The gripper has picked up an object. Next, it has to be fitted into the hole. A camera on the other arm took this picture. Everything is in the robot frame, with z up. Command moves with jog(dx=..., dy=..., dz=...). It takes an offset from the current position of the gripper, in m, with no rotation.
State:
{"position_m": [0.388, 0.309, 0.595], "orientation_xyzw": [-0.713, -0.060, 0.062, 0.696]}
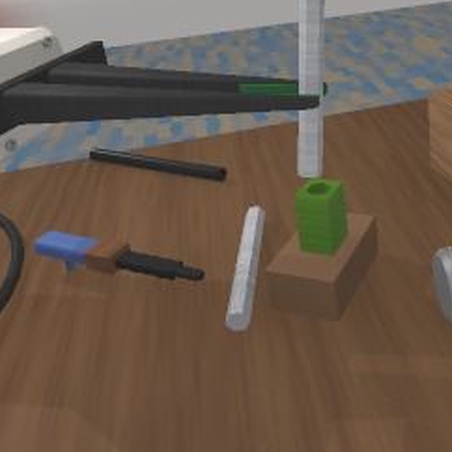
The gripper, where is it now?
[0.388, 0.309, 0.595]

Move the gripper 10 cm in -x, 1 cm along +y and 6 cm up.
jog(dx=-0.100, dy=0.010, dz=0.060)
